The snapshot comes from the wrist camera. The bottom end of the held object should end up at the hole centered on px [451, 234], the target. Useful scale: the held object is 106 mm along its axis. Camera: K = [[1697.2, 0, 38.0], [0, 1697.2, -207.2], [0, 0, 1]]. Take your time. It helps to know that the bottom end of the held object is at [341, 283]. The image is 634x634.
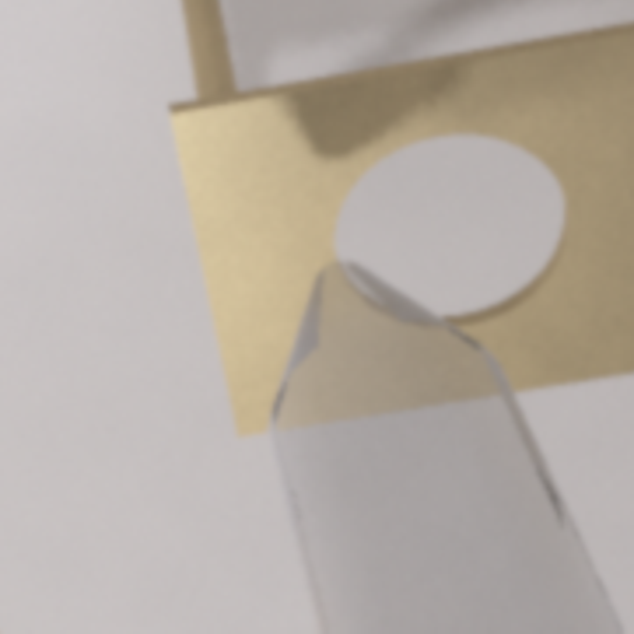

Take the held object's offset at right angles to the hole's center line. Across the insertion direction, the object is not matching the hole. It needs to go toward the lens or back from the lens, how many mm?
Back from the lens, 9.2 mm.
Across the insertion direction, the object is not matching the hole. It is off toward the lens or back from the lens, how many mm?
Toward the lens, 9.2 mm.
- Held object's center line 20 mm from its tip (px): [388, 414]
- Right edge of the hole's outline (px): [566, 203]
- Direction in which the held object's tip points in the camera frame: [-0.06, -0.36, 0.93]
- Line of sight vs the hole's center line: 39°
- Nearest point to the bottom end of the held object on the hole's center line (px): [481, 317]
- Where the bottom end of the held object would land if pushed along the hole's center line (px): [320, 201]
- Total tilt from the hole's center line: 4°
